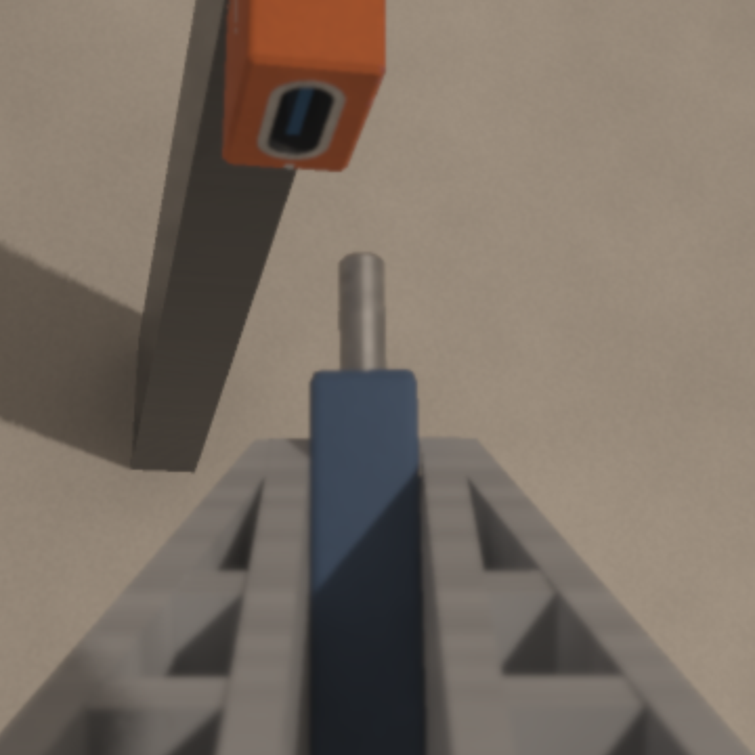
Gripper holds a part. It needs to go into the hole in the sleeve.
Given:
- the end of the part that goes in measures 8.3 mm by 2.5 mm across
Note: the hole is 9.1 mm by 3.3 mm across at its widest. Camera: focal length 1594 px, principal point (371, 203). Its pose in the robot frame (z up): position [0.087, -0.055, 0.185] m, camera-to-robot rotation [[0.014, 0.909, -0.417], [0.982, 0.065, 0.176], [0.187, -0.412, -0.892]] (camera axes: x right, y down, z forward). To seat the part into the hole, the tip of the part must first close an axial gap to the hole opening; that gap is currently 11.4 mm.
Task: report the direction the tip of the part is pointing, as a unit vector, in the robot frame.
[-1.00, -0.01, 0.03]

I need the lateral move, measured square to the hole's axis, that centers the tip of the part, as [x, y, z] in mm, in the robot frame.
[0.0, -3.1, -3.5]

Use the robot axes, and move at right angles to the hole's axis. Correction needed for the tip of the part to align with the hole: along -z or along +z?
-z

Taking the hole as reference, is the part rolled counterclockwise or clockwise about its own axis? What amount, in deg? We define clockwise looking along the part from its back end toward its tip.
counterclockwise, 11 degrees

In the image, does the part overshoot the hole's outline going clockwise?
No.

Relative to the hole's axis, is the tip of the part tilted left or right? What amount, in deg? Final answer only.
left, 1 degree

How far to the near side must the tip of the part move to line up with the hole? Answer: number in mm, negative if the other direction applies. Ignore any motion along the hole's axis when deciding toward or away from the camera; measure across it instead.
-3

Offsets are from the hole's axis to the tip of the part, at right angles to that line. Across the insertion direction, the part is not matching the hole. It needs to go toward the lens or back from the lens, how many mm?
Back from the lens, 3 mm.

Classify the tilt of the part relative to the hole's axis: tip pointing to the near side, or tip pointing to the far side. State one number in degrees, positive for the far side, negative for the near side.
-2
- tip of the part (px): (361, 276)
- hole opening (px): (300, 121)
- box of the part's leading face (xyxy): [338, 250, 384, 300]
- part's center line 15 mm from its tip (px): (365, 543)
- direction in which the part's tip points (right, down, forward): [-0.02, -0.92, 0.39]
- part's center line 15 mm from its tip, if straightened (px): (362, 541)
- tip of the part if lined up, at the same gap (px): (297, 295)
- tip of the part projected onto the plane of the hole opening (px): (361, 98)
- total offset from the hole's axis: 5 mm
